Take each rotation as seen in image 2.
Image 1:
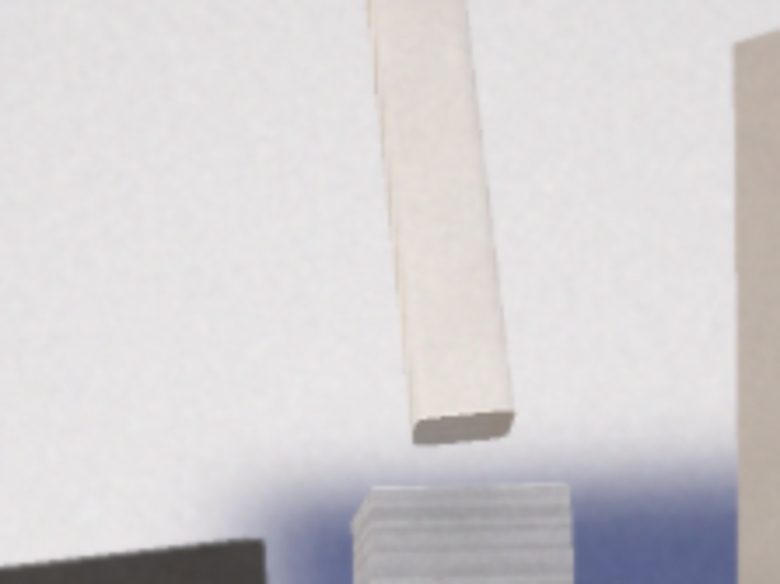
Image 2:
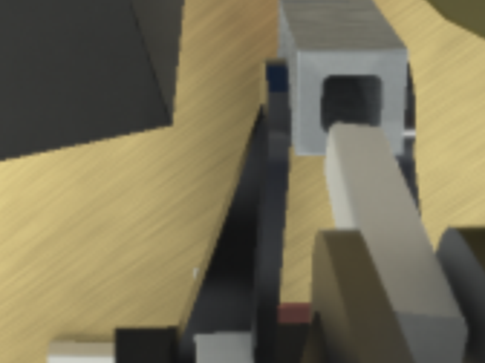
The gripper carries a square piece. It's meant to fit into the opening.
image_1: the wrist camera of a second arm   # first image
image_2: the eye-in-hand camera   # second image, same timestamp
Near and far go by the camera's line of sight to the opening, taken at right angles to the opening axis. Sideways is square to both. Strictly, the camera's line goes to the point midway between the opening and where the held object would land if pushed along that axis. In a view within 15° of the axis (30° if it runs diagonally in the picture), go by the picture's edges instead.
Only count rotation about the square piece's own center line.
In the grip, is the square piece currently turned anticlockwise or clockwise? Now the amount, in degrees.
clockwise, 6.2°
